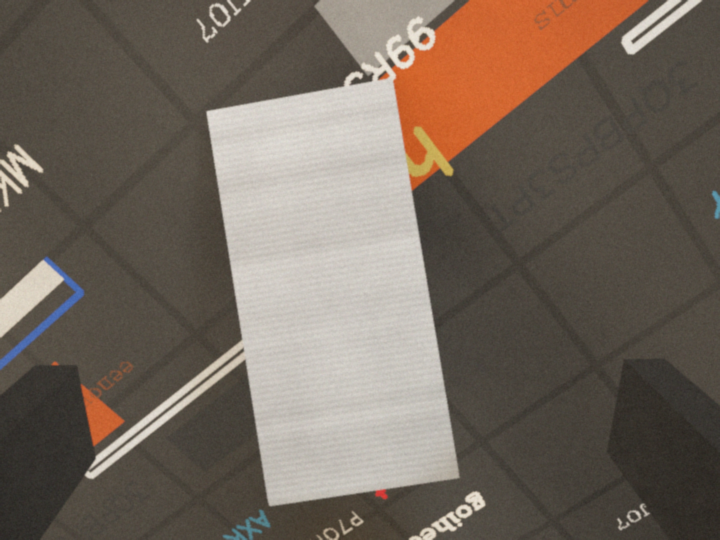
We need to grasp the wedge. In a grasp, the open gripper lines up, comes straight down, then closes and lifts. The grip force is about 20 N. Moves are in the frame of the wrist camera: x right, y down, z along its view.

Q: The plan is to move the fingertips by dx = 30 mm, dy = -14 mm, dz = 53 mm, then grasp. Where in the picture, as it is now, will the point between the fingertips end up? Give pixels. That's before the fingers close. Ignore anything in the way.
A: (456, 314)

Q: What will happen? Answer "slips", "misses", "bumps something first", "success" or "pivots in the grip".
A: bumps something first

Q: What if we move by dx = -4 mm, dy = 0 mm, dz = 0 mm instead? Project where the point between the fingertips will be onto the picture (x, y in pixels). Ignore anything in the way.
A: (334, 407)

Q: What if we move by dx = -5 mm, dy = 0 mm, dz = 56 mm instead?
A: (339, 358)
